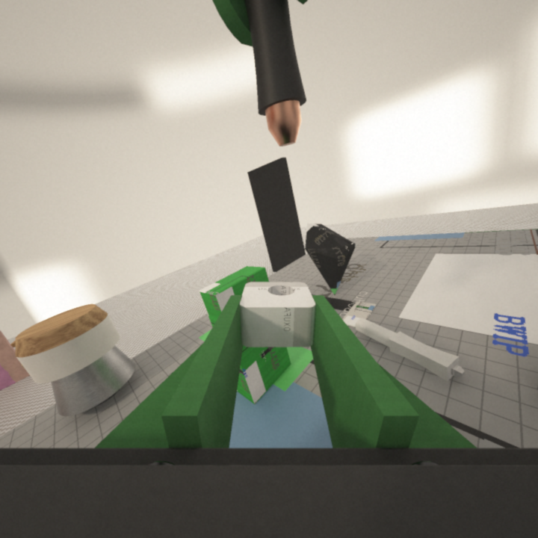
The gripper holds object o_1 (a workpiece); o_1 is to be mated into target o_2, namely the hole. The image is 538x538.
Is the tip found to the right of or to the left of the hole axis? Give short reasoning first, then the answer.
Tip at (287, 144), hole at (281, 290)
Gap along the axis ≈ 52.1 mm
Pushed straight in, it lands at (284, 296)
Its miss has a component of 3.2 px to the right
Scale that way ≈ 2.51 px/mm
Offset = 3.2 / 2.51 = 1.3 mm
So: Right

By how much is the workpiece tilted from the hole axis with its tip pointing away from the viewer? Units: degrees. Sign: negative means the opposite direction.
+8

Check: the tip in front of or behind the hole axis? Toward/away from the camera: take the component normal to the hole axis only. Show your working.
Tip at (287, 144), hole at (281, 290)
Gap along the axis ≈ 52.1 mm
Pushed straight in, it lands at (284, 296)
Its miss has a component of 5.8 px toward the viewer
Scale that way ≈ 0.97 px/mm
Offset = 5.8 / 0.97 = 6.0 mm
So: In front

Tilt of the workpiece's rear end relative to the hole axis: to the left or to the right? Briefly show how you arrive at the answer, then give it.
Tip at (287, 144)
30 mm back along its center line: (268, 16)
If it were straight, that would be at (290, 23)
The difference has a component of 21.1 px to the left
At about 3.7 px/mm, that's 21.1 / 3.7 = 5.7 mm
Its rear end leans asin(5.7 / 30) = 11° that way, so its tip points to the right
So: Left

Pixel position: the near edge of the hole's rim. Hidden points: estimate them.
(280, 295)

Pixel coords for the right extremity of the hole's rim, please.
(294, 290)

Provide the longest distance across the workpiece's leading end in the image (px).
17

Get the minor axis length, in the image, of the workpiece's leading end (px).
2

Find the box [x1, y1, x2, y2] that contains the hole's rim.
[267, 285, 294, 295]

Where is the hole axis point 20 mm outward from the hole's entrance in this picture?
(281, 241)

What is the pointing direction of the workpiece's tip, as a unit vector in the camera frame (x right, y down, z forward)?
[0.20, 0.90, 0.39]

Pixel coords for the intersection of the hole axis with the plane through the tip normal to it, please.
(283, 149)
